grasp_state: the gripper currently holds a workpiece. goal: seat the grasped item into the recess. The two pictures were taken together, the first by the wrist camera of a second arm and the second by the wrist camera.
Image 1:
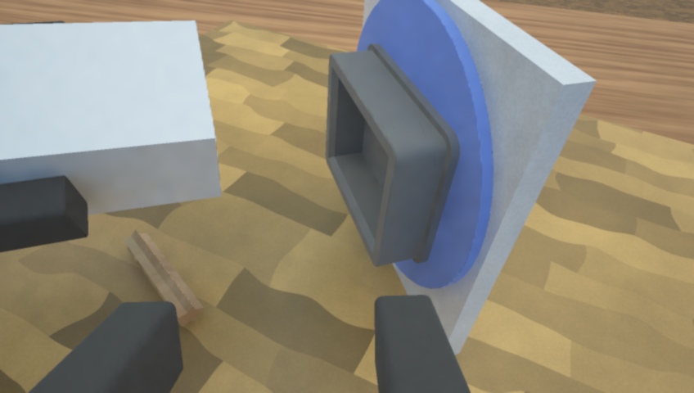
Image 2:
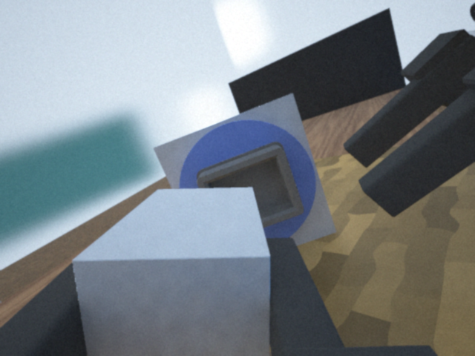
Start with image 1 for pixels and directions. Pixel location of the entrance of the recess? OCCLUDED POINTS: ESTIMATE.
(351, 157)
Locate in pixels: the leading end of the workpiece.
(209, 111)
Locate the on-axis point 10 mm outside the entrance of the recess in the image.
(322, 162)
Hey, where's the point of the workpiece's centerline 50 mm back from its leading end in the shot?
(30, 126)
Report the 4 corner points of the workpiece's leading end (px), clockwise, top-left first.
(195, 20), (215, 138), (221, 196), (204, 92)
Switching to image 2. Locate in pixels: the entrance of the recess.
(251, 196)
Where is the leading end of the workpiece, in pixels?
(206, 221)
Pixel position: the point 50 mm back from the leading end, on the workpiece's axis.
(188, 280)
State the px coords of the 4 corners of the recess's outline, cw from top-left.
(207, 184), (276, 158), (294, 208), (227, 232)
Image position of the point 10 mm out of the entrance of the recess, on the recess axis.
(252, 201)
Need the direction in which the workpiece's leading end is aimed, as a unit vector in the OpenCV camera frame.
[-0.01, -0.20, 0.98]
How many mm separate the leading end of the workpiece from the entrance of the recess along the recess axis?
42.3 mm
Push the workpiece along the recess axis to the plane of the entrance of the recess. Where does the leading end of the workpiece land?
(213, 195)
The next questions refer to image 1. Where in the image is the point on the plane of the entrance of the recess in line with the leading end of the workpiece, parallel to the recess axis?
(333, 97)
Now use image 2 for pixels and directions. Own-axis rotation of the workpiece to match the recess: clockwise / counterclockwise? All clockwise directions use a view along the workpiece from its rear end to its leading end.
counterclockwise
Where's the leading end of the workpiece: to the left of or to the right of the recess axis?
left
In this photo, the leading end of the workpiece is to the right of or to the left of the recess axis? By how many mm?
left, 24.7 mm
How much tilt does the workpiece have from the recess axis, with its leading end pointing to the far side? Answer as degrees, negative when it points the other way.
2.2
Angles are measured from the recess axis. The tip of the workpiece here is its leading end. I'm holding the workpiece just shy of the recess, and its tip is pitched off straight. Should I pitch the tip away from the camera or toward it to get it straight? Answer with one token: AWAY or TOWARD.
TOWARD
